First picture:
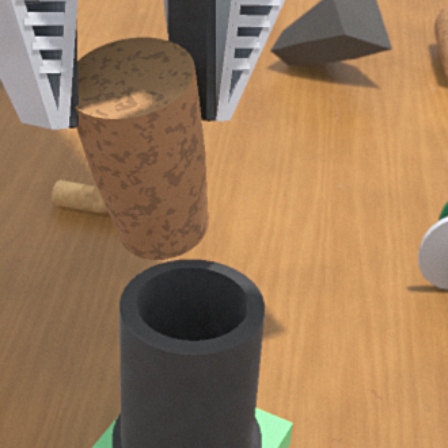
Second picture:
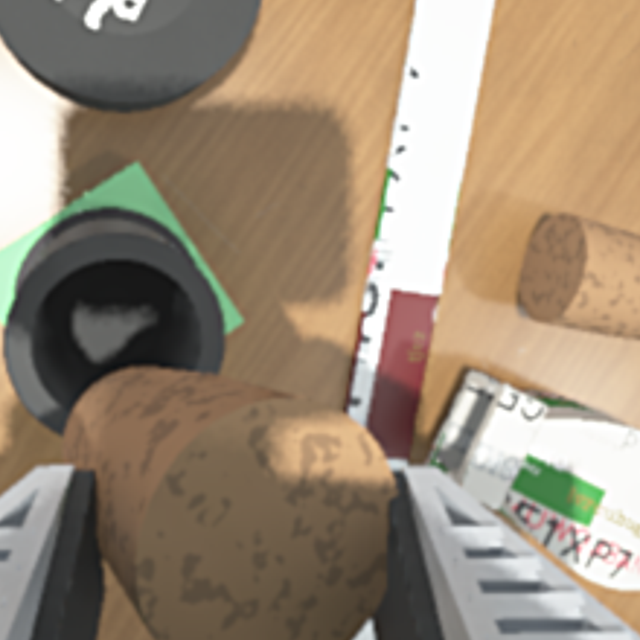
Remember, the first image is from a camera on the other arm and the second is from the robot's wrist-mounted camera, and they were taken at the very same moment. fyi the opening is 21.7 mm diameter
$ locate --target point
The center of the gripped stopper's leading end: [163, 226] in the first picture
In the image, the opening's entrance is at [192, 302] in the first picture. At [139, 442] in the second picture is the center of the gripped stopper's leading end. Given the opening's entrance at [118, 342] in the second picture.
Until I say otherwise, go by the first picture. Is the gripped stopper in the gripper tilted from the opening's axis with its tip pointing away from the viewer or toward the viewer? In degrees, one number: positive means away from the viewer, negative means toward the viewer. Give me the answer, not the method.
10
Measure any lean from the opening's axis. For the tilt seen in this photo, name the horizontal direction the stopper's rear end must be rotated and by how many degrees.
Right, 10°
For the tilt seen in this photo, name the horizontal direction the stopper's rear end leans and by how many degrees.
Left, 10°
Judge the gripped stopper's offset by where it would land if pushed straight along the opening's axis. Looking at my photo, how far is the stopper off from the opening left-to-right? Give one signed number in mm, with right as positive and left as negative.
-6.0 mm
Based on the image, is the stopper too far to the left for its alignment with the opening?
Yes
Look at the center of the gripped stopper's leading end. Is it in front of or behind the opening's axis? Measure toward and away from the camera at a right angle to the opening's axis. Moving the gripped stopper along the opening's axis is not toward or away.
behind
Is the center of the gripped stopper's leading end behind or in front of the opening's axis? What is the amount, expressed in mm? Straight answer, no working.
7.4 mm behind
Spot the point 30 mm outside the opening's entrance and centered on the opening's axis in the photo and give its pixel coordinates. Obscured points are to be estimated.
[197, 172]
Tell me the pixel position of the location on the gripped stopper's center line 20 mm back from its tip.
[146, 149]
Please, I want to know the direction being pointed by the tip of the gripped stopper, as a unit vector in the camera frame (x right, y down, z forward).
[0.11, 0.72, 0.68]
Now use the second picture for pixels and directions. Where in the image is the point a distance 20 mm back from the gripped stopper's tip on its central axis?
[200, 487]
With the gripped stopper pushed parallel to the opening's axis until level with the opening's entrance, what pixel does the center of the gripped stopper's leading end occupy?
[133, 412]
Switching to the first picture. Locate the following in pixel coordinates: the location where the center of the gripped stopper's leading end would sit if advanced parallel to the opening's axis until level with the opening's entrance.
[162, 277]
